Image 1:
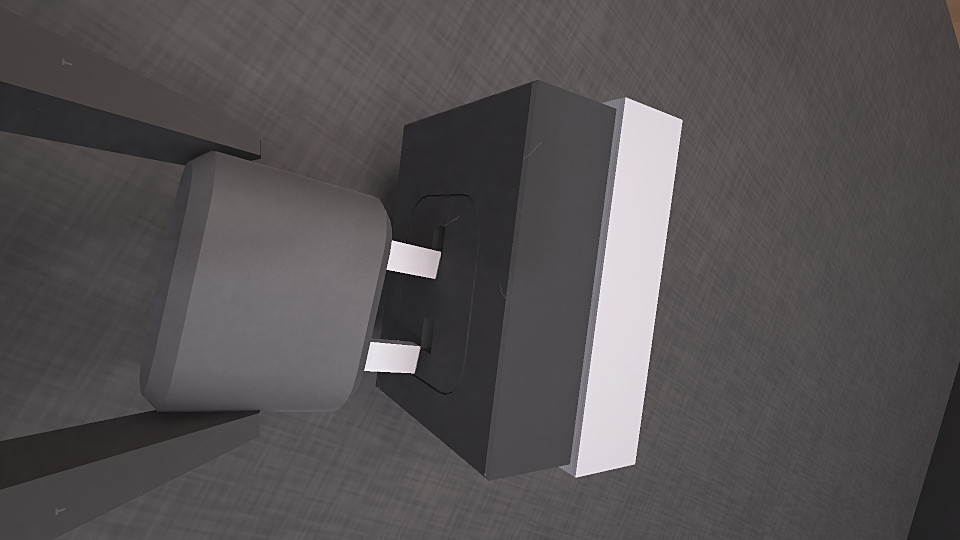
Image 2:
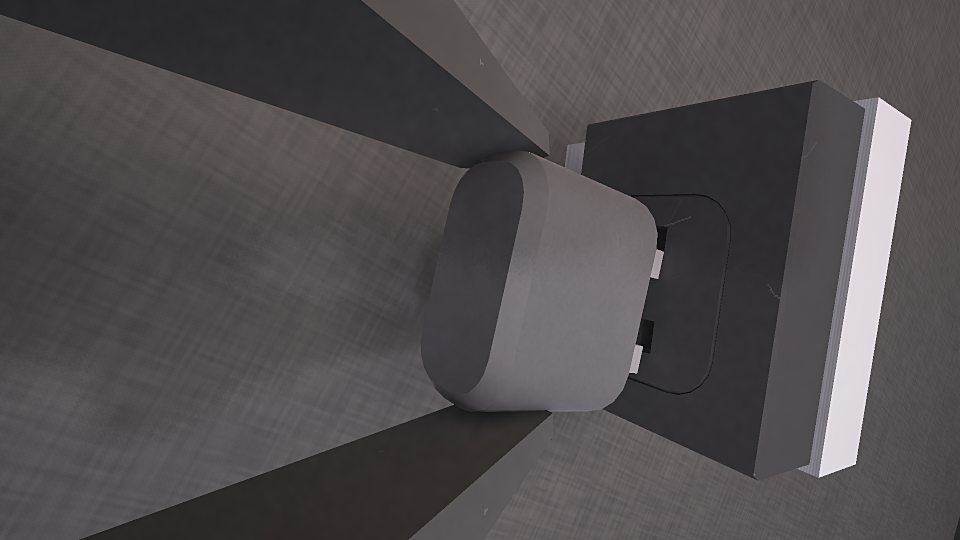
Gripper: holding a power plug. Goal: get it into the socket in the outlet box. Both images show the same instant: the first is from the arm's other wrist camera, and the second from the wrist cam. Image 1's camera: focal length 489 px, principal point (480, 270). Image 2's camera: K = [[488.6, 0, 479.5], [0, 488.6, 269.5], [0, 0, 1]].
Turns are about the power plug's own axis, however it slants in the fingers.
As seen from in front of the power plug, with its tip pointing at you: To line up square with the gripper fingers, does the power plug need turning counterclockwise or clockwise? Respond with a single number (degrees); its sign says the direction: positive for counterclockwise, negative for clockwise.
-9
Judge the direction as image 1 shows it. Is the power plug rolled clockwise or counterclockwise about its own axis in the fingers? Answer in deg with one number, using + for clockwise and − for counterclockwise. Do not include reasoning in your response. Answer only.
9
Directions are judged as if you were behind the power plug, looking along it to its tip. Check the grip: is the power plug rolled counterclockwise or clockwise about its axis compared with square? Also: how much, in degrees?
9 deg clockwise
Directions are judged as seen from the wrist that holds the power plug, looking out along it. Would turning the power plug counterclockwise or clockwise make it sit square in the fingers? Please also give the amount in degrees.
9 deg counterclockwise
